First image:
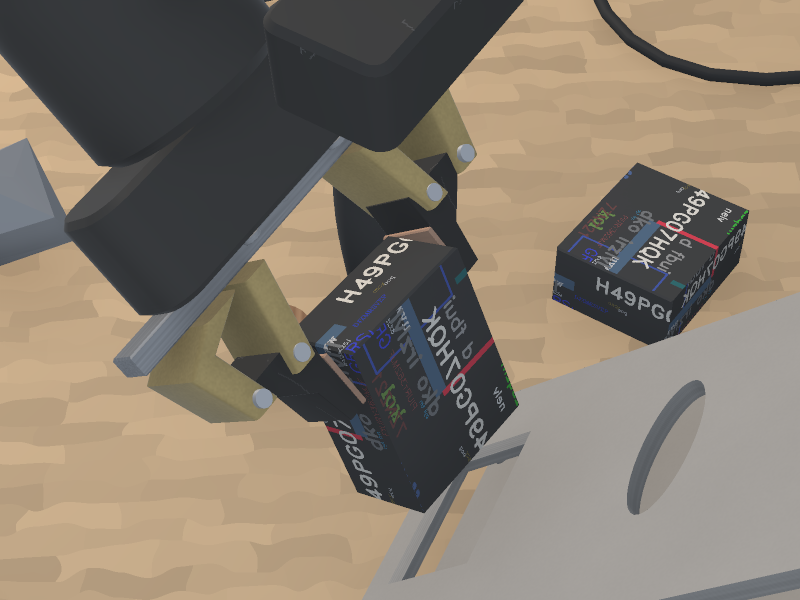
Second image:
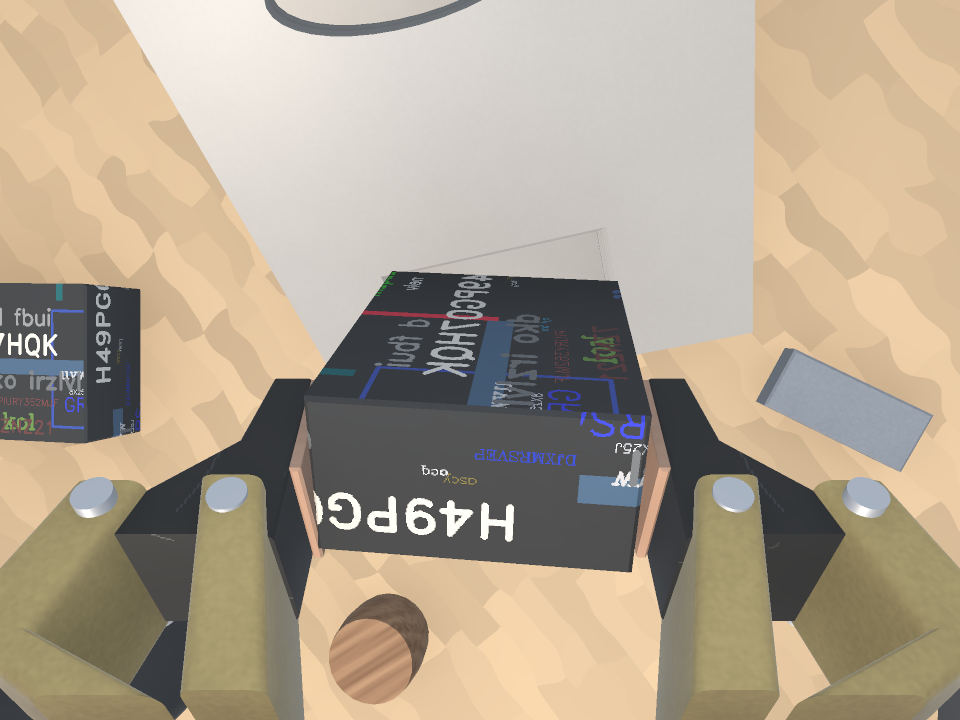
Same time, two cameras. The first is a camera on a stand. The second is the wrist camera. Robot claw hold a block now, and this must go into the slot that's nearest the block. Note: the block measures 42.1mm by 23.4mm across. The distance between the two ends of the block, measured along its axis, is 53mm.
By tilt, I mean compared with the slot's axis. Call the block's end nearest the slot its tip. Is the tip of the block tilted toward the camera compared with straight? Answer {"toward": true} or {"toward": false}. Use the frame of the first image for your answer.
{"toward": false}
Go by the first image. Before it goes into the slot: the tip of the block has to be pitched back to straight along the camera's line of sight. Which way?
Toward the lens
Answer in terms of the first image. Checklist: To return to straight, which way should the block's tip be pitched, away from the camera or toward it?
The tip should be pitched 16° toward the camera.
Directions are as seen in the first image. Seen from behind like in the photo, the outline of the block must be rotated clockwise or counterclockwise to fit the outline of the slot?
counterclockwise
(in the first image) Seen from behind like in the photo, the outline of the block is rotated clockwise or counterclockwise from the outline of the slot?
clockwise
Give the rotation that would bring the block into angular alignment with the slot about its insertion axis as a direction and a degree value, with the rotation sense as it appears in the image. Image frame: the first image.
anticlockwise 15 deg
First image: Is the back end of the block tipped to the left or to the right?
right
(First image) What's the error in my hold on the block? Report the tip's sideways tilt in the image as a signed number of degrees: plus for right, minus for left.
-15°
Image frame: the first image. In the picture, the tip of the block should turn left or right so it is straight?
right
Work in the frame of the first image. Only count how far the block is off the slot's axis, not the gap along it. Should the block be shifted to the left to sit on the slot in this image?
Yes
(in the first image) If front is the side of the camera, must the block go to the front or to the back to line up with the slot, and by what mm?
To the back, 7.5 mm.
